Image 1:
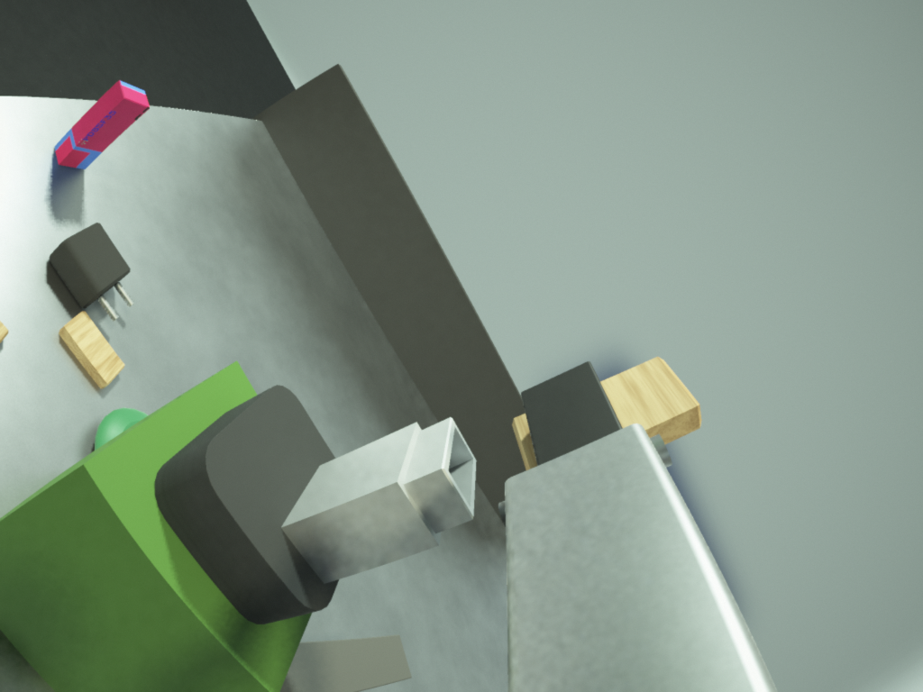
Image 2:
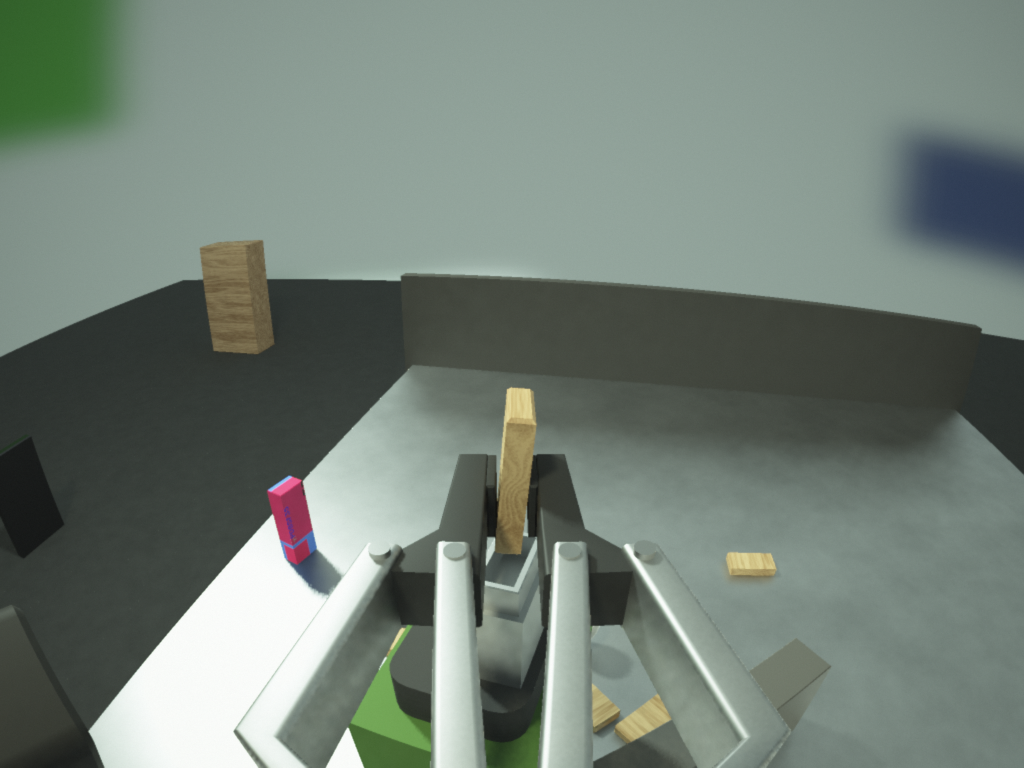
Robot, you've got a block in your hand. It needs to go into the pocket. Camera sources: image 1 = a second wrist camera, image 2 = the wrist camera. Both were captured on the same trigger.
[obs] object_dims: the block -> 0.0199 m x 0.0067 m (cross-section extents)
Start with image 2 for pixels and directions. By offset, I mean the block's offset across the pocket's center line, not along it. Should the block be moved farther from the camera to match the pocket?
Yes
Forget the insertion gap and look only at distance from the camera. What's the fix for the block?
Move it away from the camera.
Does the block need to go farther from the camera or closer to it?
Farther from the camera, by 6.8 mm.
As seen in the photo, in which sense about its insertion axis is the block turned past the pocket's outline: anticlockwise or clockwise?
anticlockwise
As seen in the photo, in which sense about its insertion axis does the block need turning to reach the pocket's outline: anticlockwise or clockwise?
clockwise
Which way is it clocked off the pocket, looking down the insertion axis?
Counterclockwise
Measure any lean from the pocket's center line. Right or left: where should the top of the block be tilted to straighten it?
left
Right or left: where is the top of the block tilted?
right
